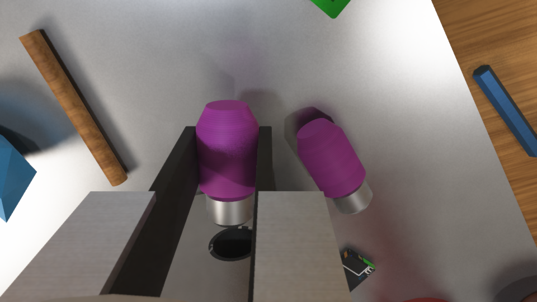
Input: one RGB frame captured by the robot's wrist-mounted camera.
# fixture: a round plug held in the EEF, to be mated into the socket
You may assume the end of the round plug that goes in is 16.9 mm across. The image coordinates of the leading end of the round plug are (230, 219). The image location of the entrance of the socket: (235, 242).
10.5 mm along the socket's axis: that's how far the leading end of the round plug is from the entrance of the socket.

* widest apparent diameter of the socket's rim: 47 px
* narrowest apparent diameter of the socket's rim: 29 px
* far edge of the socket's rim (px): (233, 229)
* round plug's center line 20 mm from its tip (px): (229, 168)
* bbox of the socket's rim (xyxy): [212, 228, 258, 258]
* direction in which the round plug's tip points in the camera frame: [0.00, 0.94, 0.35]
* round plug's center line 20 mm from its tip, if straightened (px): (221, 171)
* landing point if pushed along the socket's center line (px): (235, 242)
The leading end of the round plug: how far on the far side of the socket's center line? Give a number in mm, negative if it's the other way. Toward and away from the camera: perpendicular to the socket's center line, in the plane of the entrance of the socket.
0.0
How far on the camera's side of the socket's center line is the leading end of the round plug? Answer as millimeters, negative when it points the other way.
0.0
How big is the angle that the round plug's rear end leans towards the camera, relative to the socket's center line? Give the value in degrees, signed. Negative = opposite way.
-5
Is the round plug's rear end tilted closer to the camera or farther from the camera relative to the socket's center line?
farther
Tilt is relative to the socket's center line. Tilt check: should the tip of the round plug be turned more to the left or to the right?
right
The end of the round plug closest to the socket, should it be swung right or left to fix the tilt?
It should be swung right.
